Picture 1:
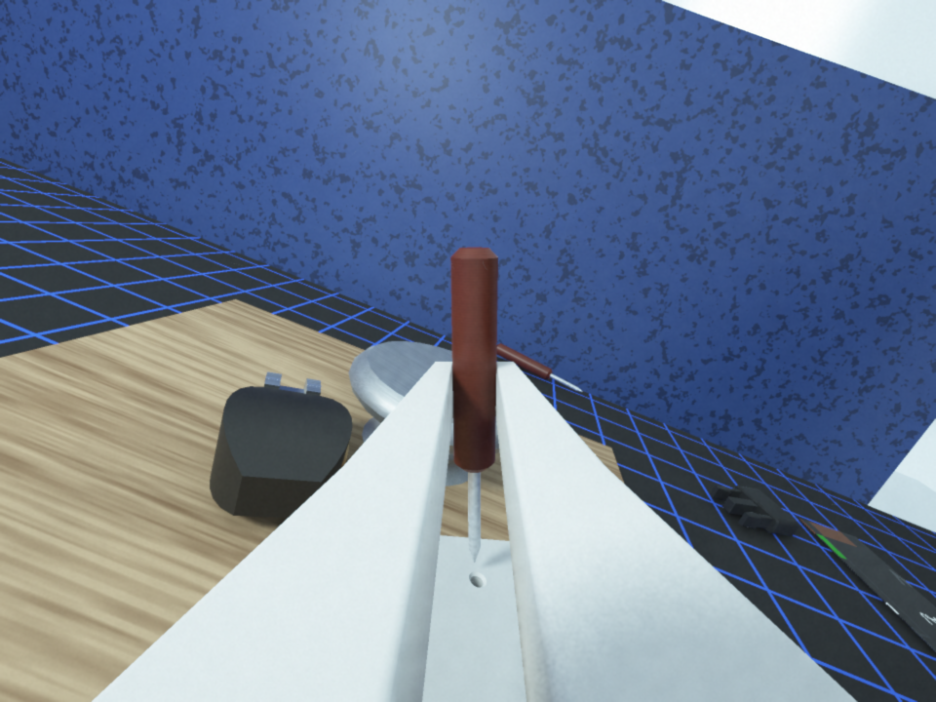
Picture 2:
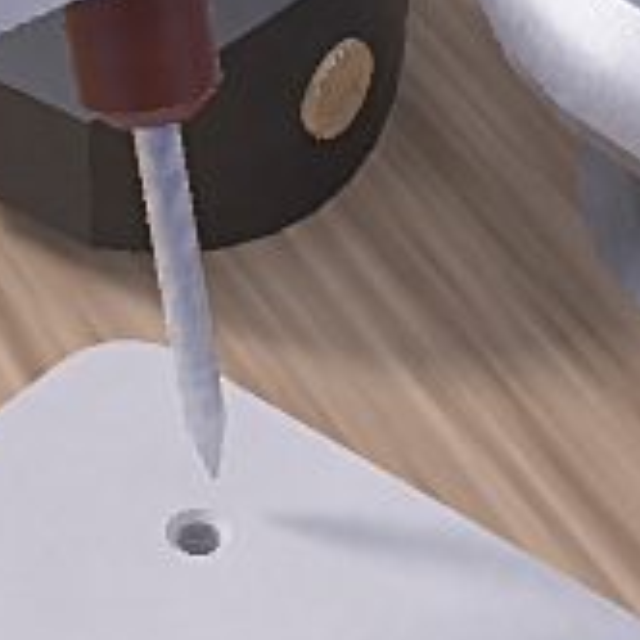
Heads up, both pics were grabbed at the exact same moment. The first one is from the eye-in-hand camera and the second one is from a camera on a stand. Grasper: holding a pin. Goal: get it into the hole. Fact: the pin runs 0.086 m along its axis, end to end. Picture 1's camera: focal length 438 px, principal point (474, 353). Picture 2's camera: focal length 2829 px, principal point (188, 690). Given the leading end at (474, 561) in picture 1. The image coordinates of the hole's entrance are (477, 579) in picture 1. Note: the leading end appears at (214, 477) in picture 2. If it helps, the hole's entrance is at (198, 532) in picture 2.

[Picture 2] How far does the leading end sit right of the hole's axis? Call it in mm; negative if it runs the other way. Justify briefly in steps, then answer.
Leading end at (214, 477), hole at (198, 532)
Gap along the axis ≈ 2.8 mm
Pushed straight in, it lands at (214, 502)
Its miss has a component of 16.1 px right
Scale that way ≈ 12.55 px/mm
Offset = 16.1 / 12.55 = 1.3 mm
Answer: 1.3
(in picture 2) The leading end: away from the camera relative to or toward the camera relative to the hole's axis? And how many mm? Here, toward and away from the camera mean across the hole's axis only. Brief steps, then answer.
Picture 2: leading end at (214, 477), hole at (198, 532)
Picture 1: leading end at (474, 561), hole at (477, 579)
Let g be the gap along the axis, d the offset away from picture 2's camera, and s the offset to the right in picture 2
s ≈ 1.3 mm
In picture 2 it looks 4.3 mm out along the axis: 0.7 g + 0.71 d = 4.3
In picture 1 it looks -2.9 mm across the axis (right is positive): -0.97 d + 0.25 s = -2.9
Solving: g = 2.8 mm, d = 3.3 mm
Answer: away, 3.3 mm
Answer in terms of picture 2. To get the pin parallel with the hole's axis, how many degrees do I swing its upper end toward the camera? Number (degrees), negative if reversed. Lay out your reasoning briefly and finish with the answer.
If it were straight, the pin would be seen about 46° from end-on
It's seen about 64° from end-on
Its upper end leans 64 - 46 = 18° away from the camera, so its leading end points toward the camera
Answer: 18
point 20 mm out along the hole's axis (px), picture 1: (504, 523)
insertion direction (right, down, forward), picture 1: [-0.34, 0.89, 0.30]
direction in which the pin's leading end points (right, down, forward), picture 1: [0.00, 0.96, 0.28]
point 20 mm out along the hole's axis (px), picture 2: (199, 342)
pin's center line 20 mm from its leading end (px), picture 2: (175, 243)
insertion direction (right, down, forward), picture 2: [0.00, 0.66, 0.75]
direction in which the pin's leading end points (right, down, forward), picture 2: [0.15, 0.85, 0.50]
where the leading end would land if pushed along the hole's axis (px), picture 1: (471, 569)
